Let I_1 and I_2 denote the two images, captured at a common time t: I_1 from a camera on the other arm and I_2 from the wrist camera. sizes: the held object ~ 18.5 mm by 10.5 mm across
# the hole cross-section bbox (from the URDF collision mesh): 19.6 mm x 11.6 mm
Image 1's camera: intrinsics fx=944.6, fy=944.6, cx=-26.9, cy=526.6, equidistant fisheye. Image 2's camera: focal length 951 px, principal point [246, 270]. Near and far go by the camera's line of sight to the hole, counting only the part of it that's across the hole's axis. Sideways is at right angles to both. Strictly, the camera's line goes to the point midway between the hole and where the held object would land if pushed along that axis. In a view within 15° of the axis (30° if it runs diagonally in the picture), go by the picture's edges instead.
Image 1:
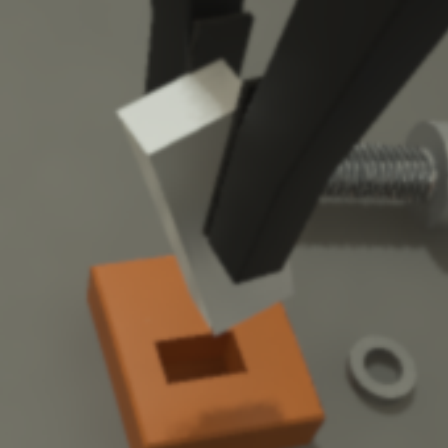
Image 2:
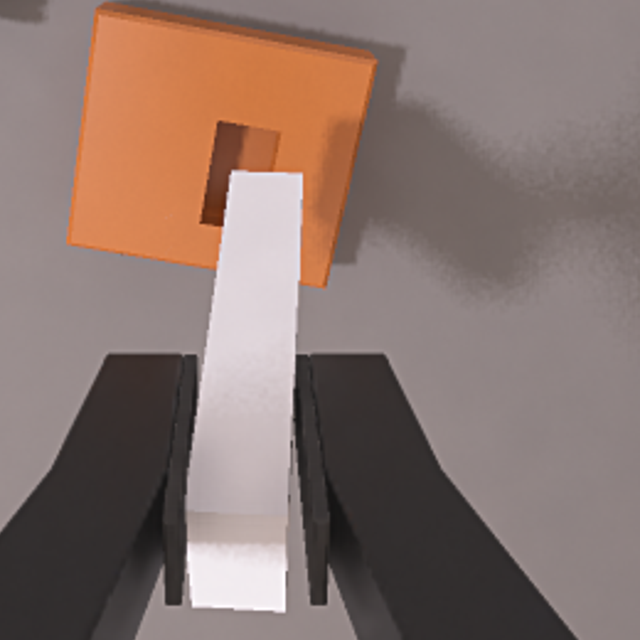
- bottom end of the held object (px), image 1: [242, 295]
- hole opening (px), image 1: [200, 356]
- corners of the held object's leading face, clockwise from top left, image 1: [190, 297], [269, 255], [295, 293], [214, 336]
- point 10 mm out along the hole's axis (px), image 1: [209, 333]
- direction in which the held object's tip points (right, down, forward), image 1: [0.38, 0.28, 0.88]
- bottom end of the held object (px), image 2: [267, 222]
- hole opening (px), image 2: [239, 178]
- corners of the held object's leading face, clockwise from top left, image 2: [231, 171], [303, 173], [300, 268], [234, 266]
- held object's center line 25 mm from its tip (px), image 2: [256, 339]
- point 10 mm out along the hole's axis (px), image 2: [239, 193]
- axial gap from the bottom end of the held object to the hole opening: 29.8 mm
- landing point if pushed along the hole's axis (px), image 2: [263, 171]
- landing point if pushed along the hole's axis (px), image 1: [214, 370]
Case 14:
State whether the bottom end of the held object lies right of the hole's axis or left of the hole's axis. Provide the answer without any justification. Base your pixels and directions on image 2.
right
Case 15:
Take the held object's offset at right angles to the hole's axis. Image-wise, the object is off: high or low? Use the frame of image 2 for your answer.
High
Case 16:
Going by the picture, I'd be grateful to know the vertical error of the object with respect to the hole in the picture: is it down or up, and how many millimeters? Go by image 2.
Up, 1.2 mm
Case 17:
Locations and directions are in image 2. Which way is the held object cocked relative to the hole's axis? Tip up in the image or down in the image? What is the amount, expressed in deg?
20.7° up
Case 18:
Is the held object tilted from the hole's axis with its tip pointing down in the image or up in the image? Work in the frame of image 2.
up
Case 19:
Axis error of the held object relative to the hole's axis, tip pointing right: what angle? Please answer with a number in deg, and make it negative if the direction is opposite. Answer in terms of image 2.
4.1
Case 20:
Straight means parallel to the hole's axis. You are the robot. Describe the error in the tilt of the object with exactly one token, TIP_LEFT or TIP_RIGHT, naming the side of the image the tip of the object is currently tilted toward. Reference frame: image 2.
TIP_RIGHT
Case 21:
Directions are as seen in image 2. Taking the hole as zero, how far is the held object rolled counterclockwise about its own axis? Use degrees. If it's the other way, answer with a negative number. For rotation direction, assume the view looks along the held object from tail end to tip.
10.4
